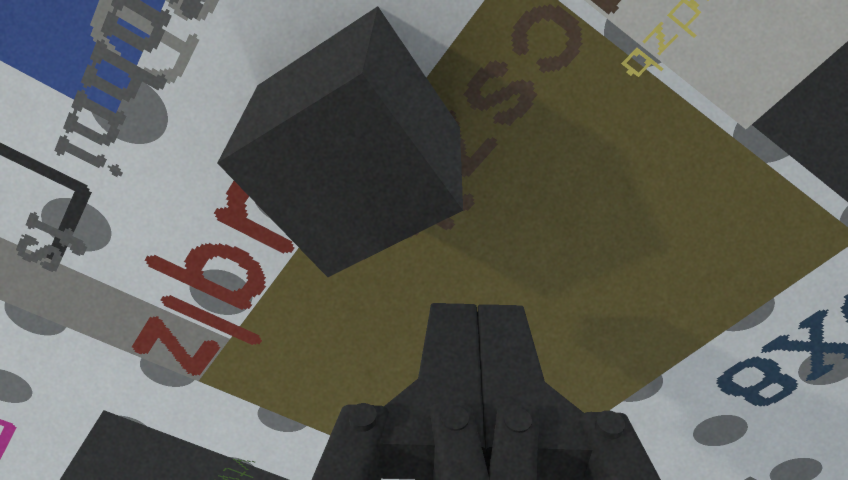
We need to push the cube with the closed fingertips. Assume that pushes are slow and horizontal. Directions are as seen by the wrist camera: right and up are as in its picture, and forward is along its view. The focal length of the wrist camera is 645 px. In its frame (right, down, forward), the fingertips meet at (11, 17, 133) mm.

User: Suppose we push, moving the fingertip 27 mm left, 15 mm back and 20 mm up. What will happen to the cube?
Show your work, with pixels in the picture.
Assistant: The push goes from (475, 322) to (336, 224).
In the picture, it goes mostly left.
The center of mass is at (352, 143). Projected to the push's height, it's at (347, 167).
The push's line passes below the center of mass.
Pushing left, below the center of mass, turns it clockwise.
Answer: It slides, and turns clockwise by about 35° (seen from above).

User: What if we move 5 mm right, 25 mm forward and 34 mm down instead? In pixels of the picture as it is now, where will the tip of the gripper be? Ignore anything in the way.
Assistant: (488, 450)
